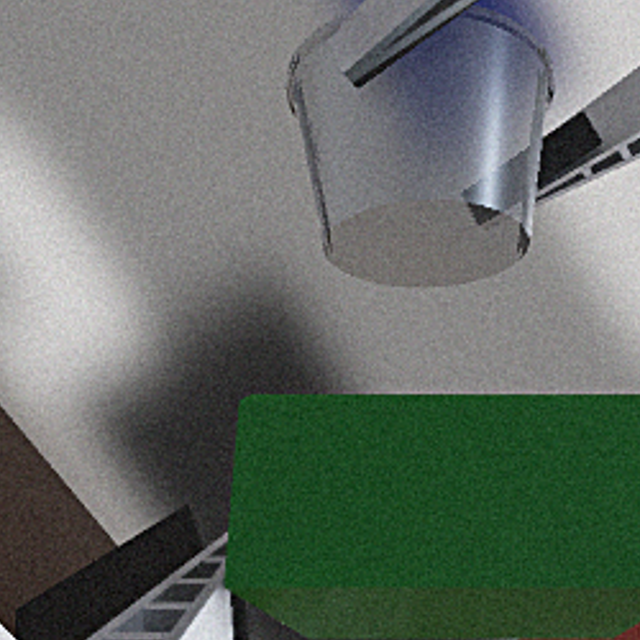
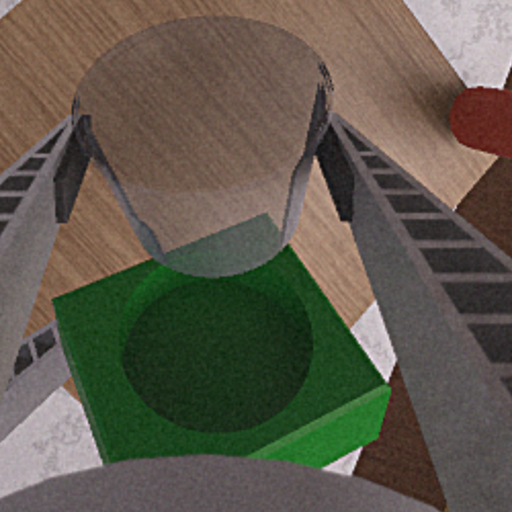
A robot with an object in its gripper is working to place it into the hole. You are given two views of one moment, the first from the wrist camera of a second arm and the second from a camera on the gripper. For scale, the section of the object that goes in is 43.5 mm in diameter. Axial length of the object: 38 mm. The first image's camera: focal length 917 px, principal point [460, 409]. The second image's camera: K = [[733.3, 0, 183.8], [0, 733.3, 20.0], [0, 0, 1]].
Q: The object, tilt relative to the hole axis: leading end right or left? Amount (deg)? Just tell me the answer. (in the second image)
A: 5° right

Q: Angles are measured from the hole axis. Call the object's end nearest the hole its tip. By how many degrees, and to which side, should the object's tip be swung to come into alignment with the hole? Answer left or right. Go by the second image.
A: 5 degrees, left

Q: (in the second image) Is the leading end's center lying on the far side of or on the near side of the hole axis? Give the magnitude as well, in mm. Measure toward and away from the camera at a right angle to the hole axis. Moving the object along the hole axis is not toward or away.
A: 6.6 mm to the far side

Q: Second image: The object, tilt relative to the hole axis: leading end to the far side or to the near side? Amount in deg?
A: 0°

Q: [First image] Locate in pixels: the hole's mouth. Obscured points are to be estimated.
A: [454, 463]

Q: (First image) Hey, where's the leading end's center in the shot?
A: [427, 248]

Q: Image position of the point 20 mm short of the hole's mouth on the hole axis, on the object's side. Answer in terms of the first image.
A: [454, 366]

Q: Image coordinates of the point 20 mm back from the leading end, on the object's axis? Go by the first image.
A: [423, 163]

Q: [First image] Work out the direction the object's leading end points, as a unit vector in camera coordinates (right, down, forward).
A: [0.04, 0.97, -0.25]

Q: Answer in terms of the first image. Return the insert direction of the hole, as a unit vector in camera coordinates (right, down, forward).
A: [0.00, 0.94, -0.33]

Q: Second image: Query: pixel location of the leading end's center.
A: [215, 203]

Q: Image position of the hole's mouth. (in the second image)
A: [215, 332]

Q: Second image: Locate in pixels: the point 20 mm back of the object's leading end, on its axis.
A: [208, 148]

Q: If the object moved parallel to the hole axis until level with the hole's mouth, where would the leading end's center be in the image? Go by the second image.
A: [214, 311]

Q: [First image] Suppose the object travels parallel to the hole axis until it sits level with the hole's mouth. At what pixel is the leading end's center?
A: [424, 467]

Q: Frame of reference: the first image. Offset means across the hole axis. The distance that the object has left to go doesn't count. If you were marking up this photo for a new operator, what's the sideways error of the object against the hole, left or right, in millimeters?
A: Left, 5.9 mm
